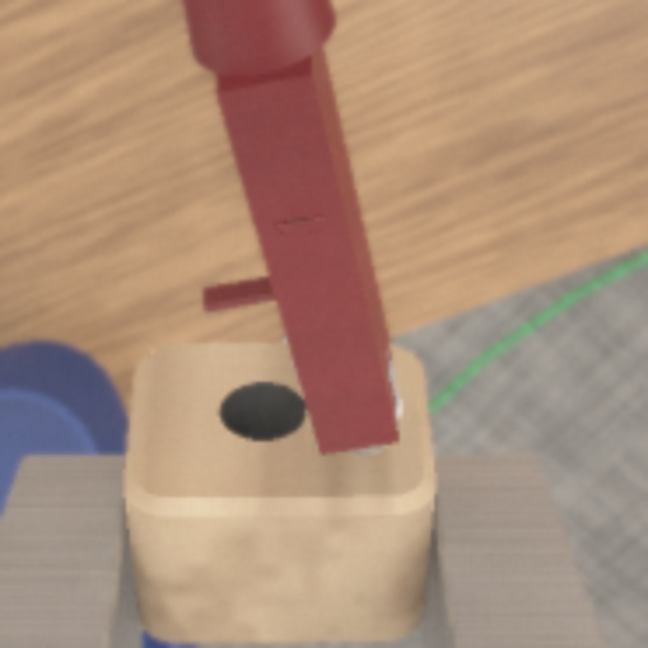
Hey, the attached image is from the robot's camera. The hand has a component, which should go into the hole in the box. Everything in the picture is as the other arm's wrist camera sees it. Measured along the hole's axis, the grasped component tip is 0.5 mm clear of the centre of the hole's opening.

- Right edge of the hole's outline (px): [307, 411]
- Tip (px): [368, 441]
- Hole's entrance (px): [263, 411]
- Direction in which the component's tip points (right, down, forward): [0.21, 0.69, 0.70]
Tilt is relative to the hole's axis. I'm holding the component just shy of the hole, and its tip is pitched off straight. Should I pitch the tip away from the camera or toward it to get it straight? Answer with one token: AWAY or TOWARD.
TOWARD
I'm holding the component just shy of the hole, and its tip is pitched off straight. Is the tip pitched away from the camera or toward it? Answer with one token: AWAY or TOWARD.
AWAY
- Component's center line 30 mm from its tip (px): [286, 121]
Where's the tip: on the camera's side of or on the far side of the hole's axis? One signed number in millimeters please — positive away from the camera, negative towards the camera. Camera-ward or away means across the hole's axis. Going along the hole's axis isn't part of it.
-3.9
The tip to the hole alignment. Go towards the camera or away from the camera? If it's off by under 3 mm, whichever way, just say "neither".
Away
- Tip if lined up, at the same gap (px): [263, 406]
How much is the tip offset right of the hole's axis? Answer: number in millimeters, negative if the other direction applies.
8.3
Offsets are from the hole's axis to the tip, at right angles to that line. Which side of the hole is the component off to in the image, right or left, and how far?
Right, 8.3 mm
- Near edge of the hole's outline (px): [261, 441]
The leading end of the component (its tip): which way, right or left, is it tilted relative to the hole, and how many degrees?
Right, 12°
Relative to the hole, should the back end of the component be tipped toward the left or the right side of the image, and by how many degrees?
Toward the right side, 12 degrees
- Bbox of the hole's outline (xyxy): [219, 382, 306, 441]
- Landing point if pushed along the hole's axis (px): [368, 446]
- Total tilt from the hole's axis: 12°
